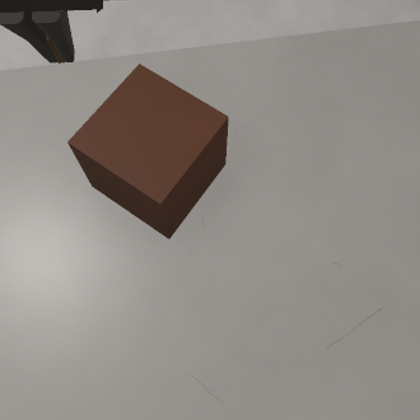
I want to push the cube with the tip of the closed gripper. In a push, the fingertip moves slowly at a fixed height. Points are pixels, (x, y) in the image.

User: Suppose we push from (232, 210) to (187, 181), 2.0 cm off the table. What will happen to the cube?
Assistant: It slides along with almost no turn.
